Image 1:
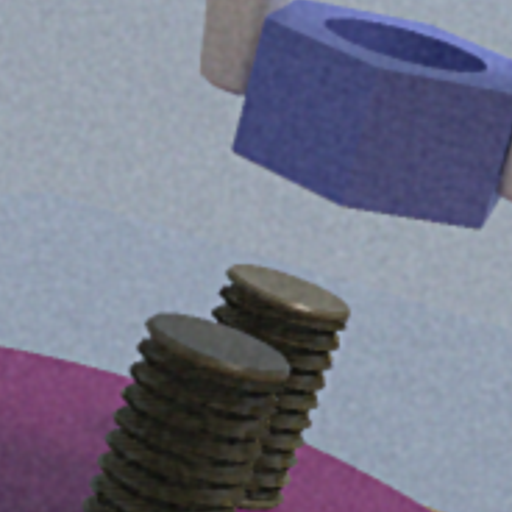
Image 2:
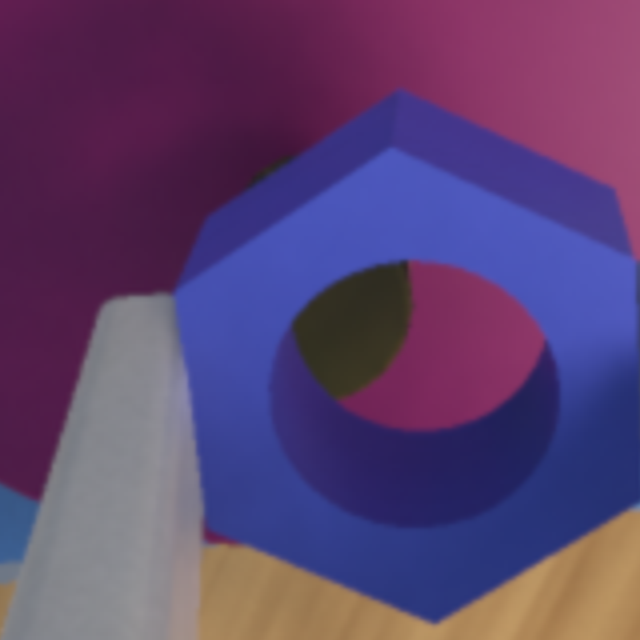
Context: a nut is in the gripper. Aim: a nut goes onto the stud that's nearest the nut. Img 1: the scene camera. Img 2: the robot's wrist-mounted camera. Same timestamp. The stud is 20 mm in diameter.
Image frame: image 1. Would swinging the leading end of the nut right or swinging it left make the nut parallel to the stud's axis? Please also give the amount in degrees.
5° left
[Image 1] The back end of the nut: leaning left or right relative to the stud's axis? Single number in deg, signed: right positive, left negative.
-5
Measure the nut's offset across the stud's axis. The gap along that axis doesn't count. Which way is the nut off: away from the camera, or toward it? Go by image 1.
away
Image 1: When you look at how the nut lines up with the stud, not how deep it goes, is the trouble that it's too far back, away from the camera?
Yes
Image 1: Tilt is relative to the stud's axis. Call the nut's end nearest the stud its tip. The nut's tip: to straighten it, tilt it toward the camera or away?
Toward, by 6°.
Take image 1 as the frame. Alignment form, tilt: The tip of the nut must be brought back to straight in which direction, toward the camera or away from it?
The tip must be brought back 6° toward the camera.
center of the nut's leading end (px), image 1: [369, 176]
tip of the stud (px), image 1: [220, 341]
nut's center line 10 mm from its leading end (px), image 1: [390, 99]
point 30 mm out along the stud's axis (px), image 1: [299, 116]
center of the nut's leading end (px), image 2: [419, 312]
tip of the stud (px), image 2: [309, 308]
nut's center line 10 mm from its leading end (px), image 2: [416, 360]
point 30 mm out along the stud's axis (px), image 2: [300, 405]
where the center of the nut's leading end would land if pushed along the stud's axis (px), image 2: [409, 243]
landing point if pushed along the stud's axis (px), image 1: [300, 362]
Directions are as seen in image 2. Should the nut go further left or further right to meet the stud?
left
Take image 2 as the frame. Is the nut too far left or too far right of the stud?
right
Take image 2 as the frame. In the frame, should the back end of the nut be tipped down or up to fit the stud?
up
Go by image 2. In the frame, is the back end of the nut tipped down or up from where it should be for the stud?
down
